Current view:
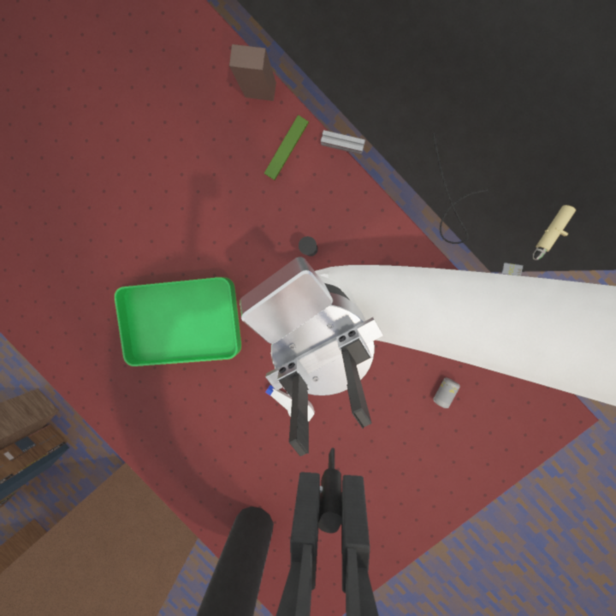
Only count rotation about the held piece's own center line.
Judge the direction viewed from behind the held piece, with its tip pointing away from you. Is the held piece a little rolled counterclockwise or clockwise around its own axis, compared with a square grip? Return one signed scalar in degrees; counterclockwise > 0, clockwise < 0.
-18
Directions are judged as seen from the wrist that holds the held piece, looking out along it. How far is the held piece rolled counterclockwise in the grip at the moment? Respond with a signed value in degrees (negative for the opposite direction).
-18
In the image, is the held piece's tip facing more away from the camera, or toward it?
Away
